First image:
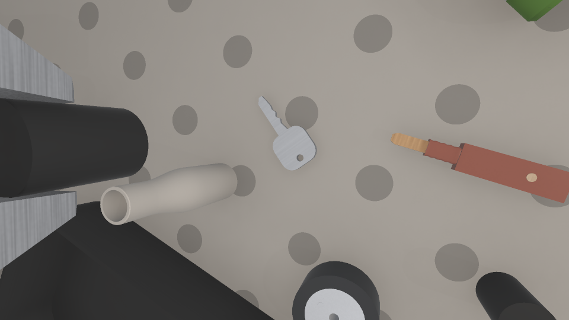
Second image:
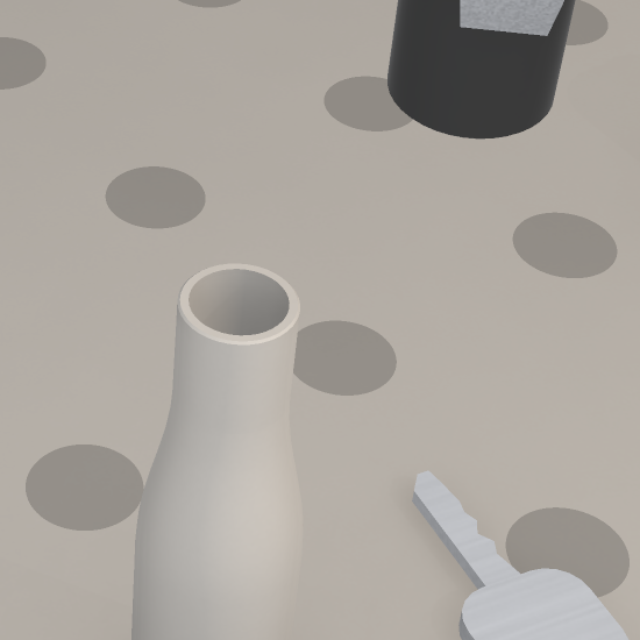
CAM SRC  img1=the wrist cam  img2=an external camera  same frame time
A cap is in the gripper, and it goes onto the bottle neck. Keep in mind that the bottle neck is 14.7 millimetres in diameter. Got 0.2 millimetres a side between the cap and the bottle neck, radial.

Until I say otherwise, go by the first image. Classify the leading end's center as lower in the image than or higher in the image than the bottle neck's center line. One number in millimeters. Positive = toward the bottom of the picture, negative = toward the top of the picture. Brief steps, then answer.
Leading end at (121, 143), bottle neck at (114, 205)
Gap along the axis ≈ 18.2 mm
Pushed straight on, it lands at (164, 143)
Its miss has a component of 55.6 px toward the top of the picture
Scale that way ≈ 2.77 px/mm
Offset = 55.6 / 2.77 = 20.1 mm
=> -20.1
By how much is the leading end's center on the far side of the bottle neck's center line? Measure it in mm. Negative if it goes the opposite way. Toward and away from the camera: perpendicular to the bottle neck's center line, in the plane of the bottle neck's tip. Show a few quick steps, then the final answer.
The first image: leading end at (121, 143), bottle neck at (114, 205)
The second image: leading end at (469, 88), bottle neck at (238, 301)
Let g be the gap along the axis, d the offset away from the first image's camera, and s the offset downward in the first image
s ≈ -20.1 mm
In the first image it looks -5.0 mm out along the axis: 0.75 g + 0.65 d + 0.07 s = -5.0
In the second image it looks 25.5 mm across the axis (right is positive): -1.0 d + 0.05 s = 25.5
Solving: g = 18.2 mm, d = -26.5 mm
=> -26.5
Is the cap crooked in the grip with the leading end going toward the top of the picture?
Yes
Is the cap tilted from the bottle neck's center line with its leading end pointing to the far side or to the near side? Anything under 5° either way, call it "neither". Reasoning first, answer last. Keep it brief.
Leading end at (121, 143)
20 mm back along its center line: (47, 146)
If it were straight, that would be at (47, 142)
The difference has a component of 0.4 px to the far side
At about 3.14 px/mm, that's 0.4 / 3.14 = 0.1 mm
Its back end leans asin(0.1 / 20) = 0° that way
=> neither
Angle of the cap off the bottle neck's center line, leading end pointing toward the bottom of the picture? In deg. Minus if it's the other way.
-2
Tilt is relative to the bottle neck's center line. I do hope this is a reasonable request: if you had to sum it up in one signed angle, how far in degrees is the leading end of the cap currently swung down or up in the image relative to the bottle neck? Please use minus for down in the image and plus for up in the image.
+2°
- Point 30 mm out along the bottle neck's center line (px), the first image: (23, 227)
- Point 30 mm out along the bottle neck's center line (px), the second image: (256, 94)
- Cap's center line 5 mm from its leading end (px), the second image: (476, 54)
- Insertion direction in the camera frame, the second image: [-0.01, 0.73, 0.68]
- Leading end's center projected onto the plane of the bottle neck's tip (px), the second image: (449, 207)
